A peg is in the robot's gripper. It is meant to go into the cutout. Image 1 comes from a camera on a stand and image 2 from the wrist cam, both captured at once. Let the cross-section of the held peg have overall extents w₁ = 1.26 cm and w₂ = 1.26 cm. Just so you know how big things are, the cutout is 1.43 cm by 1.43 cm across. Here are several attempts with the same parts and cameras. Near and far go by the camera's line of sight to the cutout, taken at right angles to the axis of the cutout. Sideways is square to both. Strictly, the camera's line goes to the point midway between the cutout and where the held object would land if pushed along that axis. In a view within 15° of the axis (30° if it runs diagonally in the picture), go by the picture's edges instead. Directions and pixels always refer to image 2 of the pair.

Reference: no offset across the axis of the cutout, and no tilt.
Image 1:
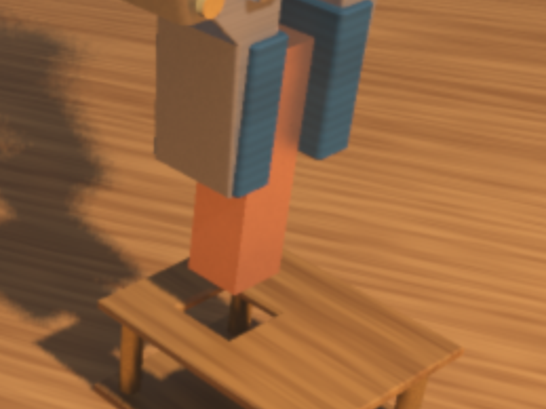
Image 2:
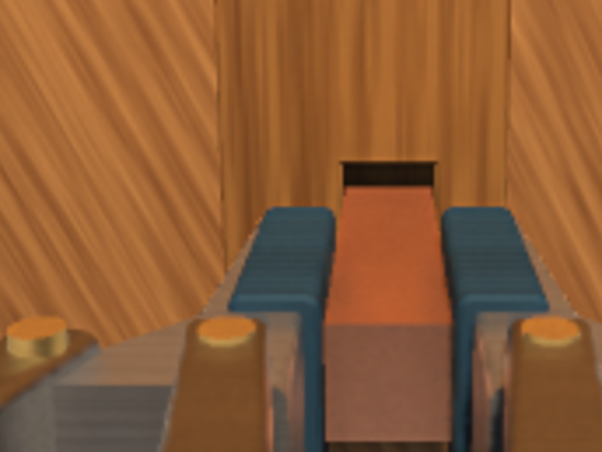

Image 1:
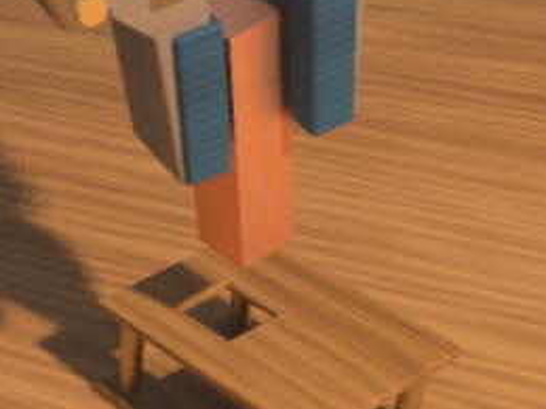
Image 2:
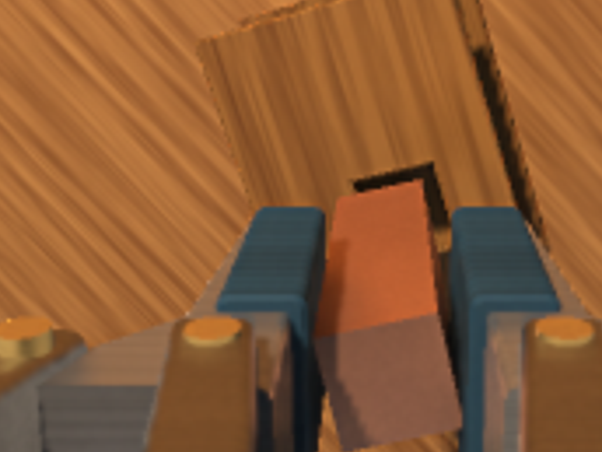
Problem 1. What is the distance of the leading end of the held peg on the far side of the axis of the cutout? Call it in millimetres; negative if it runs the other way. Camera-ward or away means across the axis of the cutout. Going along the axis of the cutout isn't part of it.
-6
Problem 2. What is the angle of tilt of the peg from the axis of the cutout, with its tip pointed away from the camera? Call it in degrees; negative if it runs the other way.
8
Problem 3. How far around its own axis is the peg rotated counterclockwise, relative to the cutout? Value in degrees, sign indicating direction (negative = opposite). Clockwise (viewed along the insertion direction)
-4
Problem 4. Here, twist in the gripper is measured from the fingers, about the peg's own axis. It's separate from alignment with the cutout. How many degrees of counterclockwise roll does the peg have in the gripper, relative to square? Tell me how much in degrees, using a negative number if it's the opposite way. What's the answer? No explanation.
13
